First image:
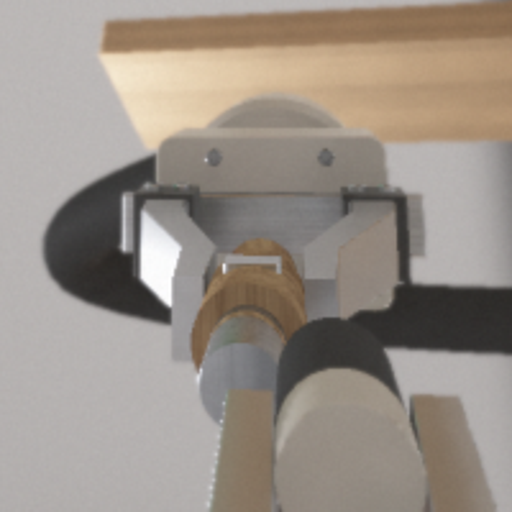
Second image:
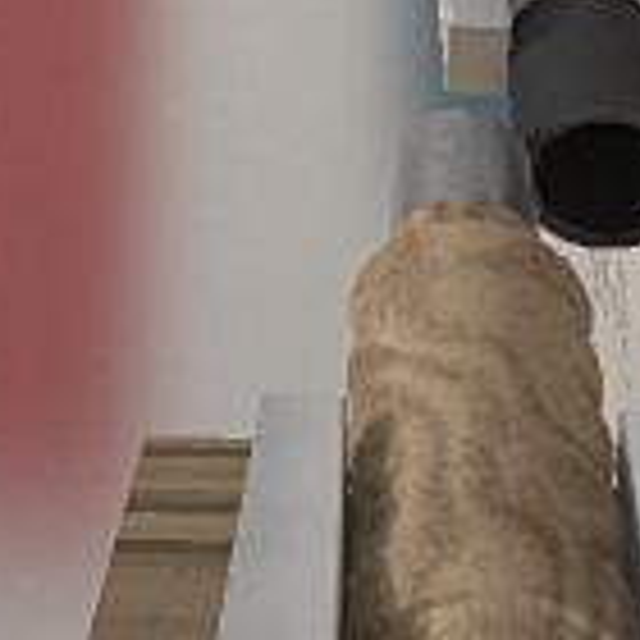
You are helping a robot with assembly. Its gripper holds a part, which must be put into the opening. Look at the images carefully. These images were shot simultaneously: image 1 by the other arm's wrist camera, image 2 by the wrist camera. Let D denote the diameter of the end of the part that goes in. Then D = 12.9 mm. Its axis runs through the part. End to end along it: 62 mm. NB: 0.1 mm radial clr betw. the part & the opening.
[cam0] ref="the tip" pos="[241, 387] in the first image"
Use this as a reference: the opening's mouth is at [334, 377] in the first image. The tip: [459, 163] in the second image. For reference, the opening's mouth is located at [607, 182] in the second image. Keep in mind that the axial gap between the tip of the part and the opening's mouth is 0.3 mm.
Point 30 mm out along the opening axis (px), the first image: [325, 310]
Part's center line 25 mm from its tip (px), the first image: [251, 332]
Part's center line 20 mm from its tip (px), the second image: [470, 336]
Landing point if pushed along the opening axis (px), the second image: [459, 160]
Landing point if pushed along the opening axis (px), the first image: [241, 388]

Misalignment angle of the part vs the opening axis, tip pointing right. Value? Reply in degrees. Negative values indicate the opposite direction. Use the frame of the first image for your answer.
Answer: -1
